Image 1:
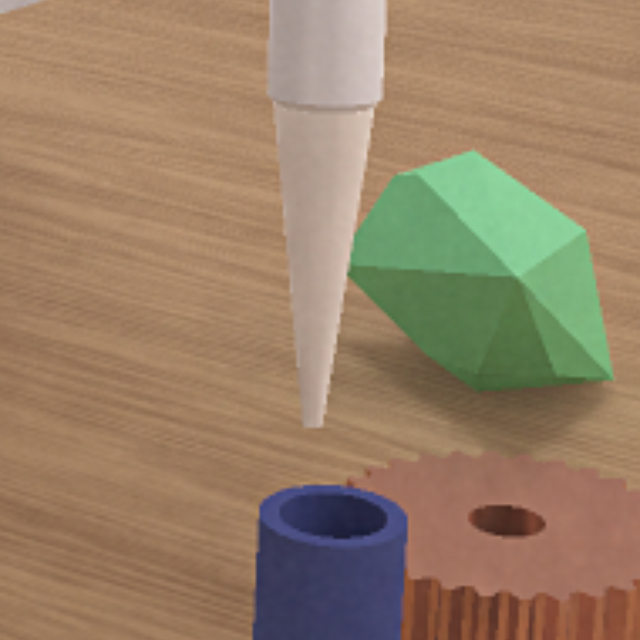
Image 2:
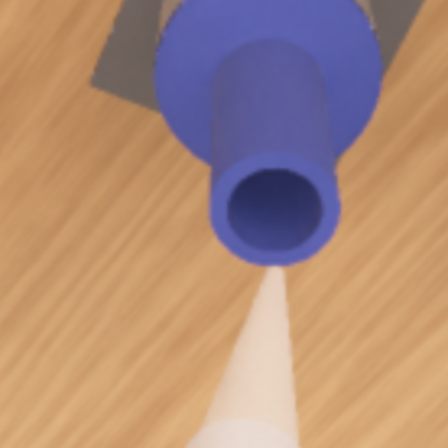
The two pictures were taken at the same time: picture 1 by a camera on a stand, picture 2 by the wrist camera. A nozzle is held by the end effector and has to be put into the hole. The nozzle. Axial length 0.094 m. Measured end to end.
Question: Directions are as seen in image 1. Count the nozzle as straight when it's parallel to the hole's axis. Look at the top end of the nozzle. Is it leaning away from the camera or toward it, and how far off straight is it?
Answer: Away from the camera, 6 degrees
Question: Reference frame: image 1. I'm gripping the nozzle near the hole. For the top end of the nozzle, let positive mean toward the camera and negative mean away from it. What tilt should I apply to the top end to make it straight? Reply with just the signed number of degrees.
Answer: 6
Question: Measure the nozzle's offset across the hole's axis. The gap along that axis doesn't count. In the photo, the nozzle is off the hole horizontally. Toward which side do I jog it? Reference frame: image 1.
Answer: The right side
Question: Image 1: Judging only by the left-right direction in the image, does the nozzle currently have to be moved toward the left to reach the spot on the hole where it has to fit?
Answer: No
